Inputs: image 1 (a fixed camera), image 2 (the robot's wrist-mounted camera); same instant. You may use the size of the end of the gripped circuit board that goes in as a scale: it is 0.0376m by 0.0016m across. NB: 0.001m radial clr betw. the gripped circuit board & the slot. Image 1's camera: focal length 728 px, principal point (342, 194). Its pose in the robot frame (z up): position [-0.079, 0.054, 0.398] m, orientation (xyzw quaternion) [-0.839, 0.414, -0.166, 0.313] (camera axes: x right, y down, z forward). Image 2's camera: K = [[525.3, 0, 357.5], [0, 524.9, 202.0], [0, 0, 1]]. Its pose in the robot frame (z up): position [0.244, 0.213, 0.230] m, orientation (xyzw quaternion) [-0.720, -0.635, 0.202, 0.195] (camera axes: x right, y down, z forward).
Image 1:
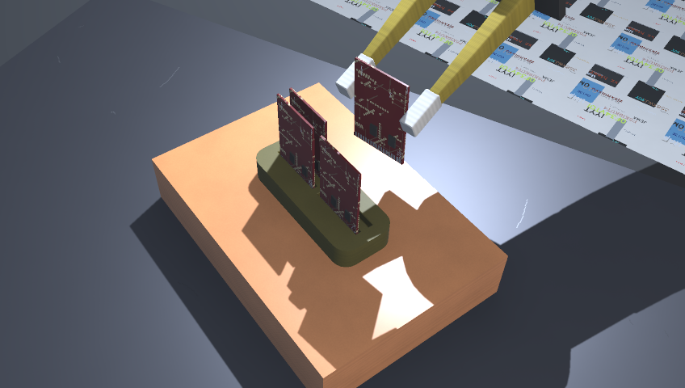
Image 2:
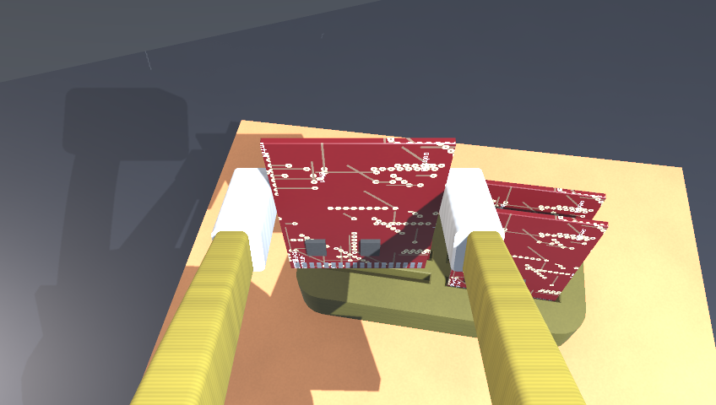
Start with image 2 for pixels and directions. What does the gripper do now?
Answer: Tilt the gripped circuit board's tail end 2° left, pivoting on its bottom. Turn it 10° clockwise, as seen from its tail end. Shift the gripped circuit board 5.4 mm right and 17.0 mm away from the camera. Then push it straight in.

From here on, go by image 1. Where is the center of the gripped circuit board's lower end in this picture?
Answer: (378, 149)

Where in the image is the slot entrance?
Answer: (350, 205)

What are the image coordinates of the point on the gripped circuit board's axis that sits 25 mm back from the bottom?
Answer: (379, 116)

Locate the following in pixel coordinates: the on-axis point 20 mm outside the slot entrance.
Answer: (351, 183)

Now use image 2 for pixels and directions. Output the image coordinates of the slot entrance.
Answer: (375, 270)

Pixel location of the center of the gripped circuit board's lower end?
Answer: (358, 265)

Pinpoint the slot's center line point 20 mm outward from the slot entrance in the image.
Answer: (374, 244)

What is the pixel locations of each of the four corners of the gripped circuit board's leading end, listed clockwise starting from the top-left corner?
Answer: (291, 263), (424, 263), (424, 268), (291, 268)

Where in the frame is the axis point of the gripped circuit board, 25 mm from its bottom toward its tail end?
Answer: (358, 221)

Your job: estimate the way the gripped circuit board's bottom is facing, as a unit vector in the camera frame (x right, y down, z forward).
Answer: [0.00, 0.53, 0.85]

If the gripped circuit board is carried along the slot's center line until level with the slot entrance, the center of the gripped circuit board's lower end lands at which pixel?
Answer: (362, 316)

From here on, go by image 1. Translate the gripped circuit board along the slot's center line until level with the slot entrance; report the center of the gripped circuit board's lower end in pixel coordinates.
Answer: (374, 194)

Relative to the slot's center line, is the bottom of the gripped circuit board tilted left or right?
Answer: Right

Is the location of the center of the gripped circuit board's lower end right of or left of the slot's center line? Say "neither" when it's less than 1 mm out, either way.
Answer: Right

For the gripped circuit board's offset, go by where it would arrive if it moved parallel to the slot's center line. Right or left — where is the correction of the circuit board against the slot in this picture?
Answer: Left
